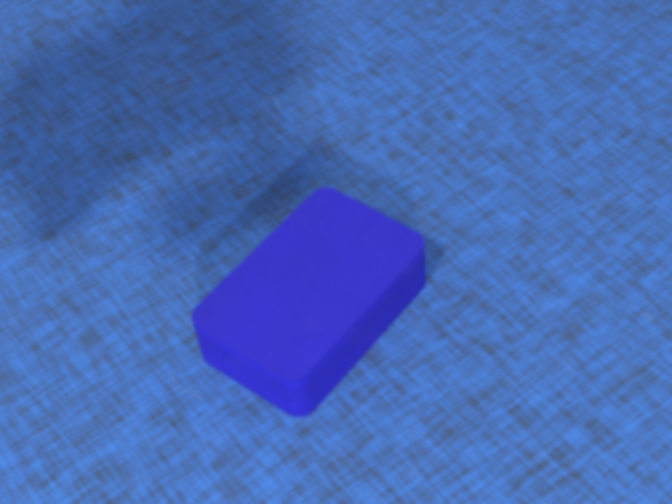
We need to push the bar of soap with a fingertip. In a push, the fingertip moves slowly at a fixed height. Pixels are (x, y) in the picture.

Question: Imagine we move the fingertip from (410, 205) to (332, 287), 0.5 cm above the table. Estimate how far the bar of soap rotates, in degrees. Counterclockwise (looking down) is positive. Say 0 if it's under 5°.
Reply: 0
